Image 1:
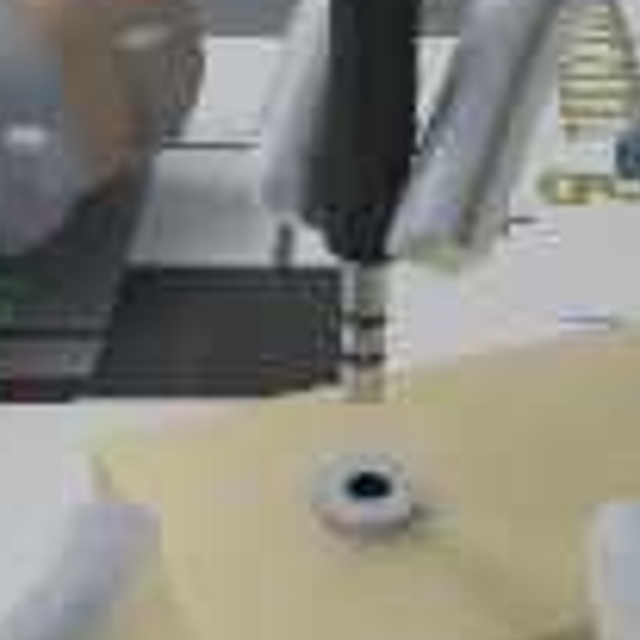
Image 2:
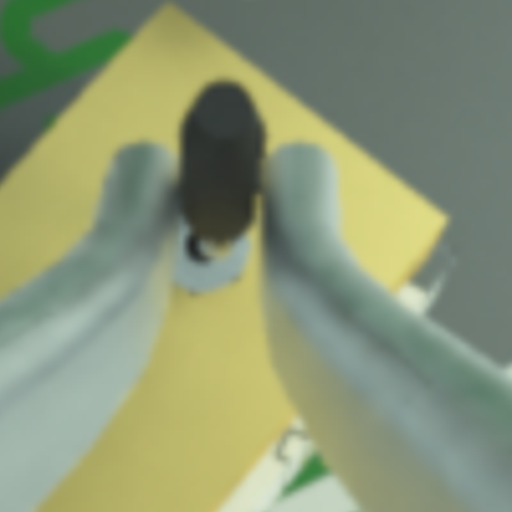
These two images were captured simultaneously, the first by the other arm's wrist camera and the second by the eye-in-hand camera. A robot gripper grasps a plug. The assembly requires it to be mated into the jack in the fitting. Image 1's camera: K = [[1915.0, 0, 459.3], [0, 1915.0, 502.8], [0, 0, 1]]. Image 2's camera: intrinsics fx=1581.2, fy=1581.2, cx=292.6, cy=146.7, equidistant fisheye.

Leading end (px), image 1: (361,400)
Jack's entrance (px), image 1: (367,487)
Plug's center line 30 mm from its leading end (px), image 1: (374,46)
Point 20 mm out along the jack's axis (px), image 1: (373,276)
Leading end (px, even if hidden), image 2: (217,242)
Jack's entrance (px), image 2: (202,245)
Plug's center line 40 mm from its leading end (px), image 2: (223,121)
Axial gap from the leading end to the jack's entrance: 0.7 cm
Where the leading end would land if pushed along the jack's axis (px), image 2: (217,260)
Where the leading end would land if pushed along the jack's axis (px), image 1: (360,472)
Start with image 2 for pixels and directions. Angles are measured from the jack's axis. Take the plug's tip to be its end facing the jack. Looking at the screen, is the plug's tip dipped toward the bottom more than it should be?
No
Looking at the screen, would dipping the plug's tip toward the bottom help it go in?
Yes
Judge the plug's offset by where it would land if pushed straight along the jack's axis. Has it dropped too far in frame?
Yes
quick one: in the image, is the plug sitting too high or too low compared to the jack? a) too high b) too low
b
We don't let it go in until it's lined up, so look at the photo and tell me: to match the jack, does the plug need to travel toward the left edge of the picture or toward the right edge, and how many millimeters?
Toward the left edge, 2 mm
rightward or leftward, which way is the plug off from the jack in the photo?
rightward
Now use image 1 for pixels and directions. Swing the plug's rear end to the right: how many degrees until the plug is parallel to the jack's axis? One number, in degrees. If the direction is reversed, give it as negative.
-1
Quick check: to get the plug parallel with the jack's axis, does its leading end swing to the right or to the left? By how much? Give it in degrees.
Right, 1 degree
